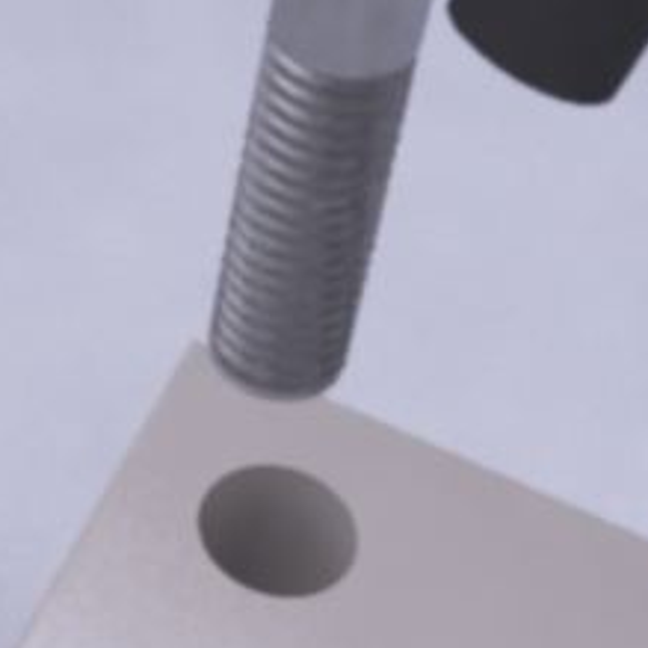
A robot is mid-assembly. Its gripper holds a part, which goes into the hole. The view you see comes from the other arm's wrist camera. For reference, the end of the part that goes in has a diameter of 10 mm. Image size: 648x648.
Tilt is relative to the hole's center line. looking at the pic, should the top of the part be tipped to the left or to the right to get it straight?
right
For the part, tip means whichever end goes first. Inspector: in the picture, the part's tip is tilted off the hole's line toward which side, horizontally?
Right
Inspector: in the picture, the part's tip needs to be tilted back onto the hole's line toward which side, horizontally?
Left
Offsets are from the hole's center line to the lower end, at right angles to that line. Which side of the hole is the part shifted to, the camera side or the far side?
The far side, 9 mm.
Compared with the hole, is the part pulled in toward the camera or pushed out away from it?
Pushed out
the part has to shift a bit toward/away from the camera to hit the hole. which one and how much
toward, 9 mm
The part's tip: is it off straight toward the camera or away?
Toward, by 5°.
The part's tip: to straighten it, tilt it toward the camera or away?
Away, by 5°.
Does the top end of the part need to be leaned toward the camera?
Yes
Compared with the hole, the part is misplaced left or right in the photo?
Left
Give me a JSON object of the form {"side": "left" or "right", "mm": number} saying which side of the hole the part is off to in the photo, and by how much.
{"side": "left", "mm": 4}
